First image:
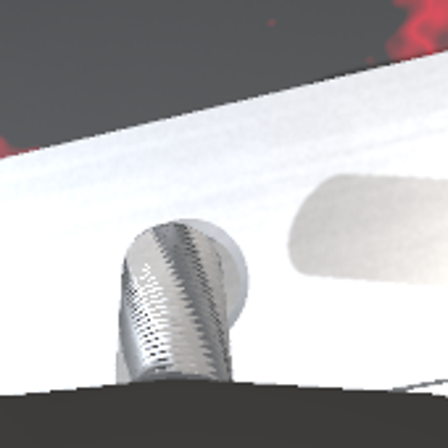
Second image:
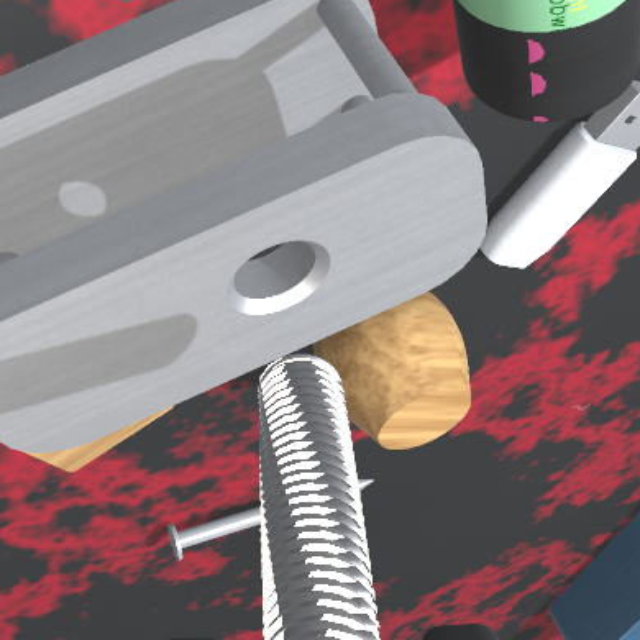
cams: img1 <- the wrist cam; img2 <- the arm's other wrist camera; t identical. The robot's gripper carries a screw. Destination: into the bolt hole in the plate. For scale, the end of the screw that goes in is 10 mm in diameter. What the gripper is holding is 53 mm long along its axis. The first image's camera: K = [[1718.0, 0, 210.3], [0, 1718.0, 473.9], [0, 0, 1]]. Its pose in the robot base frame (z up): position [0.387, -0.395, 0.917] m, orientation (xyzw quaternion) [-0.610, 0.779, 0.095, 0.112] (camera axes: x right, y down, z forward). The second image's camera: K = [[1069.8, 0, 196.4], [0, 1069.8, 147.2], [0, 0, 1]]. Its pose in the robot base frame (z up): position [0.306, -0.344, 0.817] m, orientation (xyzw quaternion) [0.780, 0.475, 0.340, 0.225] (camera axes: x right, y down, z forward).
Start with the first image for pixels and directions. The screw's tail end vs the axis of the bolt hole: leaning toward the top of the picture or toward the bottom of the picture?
Down
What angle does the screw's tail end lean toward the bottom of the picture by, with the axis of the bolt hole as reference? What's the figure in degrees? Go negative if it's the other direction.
+18
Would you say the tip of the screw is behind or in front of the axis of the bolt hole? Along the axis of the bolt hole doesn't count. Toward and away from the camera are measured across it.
In front
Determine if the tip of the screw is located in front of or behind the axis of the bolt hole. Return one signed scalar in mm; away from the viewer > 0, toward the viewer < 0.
-3.3
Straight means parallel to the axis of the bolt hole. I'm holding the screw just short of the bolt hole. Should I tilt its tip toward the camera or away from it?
Toward the camera.
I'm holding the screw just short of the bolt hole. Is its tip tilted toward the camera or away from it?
Away from the camera.
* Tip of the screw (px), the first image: (171, 269)
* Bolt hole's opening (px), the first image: (186, 283)
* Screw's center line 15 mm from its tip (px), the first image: (173, 324)
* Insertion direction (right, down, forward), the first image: [0.29, -0.01, 0.96]
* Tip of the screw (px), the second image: (300, 387)
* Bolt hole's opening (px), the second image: (279, 278)
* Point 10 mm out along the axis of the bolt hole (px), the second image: (309, 341)
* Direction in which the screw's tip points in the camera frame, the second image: [0.04, -0.37, 0.93]
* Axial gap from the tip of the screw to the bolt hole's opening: 15.4 mm
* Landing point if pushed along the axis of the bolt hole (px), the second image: (253, 286)
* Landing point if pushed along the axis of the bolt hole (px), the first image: (216, 284)
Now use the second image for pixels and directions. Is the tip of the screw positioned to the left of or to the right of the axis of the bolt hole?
Left
